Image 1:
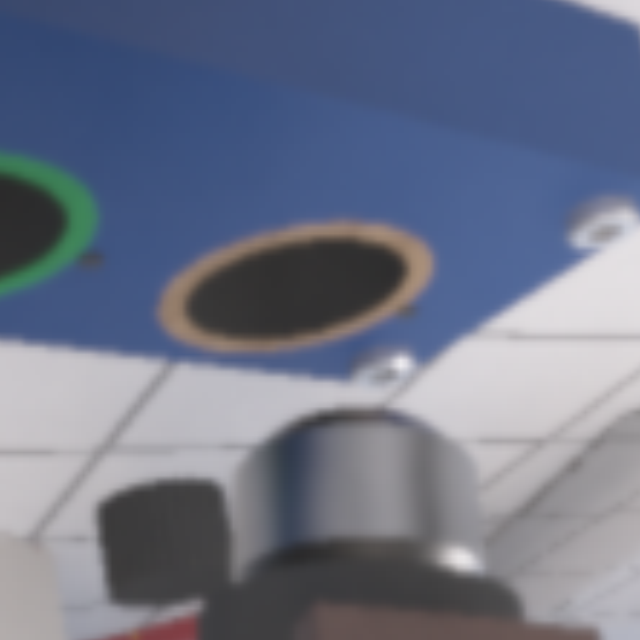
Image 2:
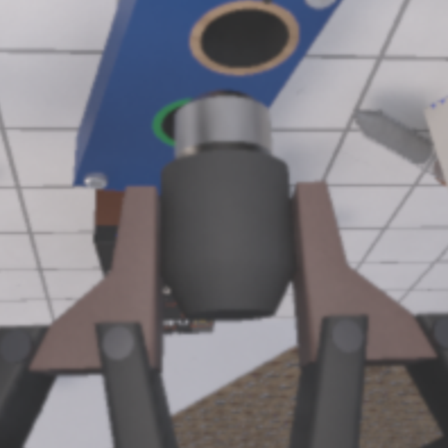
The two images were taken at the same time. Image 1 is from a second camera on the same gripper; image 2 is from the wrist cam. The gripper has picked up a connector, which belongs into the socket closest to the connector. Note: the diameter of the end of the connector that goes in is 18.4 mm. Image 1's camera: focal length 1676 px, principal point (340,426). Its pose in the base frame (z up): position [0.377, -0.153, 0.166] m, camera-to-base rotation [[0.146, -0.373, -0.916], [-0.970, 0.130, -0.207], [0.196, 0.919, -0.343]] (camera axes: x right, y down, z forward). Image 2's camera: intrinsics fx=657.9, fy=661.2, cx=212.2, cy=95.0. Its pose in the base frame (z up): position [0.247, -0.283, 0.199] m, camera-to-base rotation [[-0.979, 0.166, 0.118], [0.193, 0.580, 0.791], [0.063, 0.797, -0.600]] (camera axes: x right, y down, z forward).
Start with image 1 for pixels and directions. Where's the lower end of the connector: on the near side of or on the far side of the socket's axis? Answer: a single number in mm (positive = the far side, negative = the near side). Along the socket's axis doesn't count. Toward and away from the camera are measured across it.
-5.6
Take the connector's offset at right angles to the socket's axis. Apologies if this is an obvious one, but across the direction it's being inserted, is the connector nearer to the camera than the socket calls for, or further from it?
nearer
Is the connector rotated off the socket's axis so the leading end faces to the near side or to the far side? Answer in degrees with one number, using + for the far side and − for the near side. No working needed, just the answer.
6
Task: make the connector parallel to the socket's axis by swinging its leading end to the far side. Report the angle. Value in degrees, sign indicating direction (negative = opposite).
-6
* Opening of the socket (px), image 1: (296,291)
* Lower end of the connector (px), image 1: (354,444)
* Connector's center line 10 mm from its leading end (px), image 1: (358,567)
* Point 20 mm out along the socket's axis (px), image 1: (344,519)
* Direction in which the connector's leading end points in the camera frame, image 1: [-0.03, -0.90, 0.44]
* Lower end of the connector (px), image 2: (222,104)
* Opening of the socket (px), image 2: (244,39)
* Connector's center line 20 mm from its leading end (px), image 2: (225,204)
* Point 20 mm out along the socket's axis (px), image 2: (254,118)
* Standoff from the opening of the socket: 16.0 mm
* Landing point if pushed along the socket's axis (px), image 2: (216,42)
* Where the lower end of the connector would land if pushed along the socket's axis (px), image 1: (314,257)
